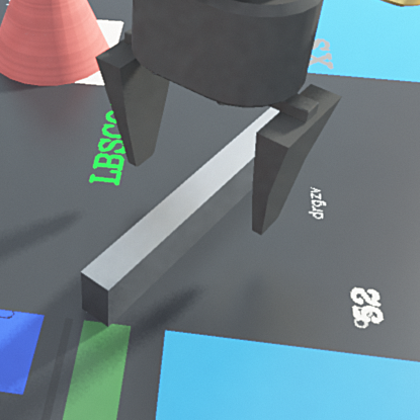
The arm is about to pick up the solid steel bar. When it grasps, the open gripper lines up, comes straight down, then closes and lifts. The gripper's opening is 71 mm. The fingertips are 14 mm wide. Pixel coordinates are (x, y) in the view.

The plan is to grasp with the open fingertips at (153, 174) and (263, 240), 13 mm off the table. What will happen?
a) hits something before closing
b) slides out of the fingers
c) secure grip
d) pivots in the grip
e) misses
c
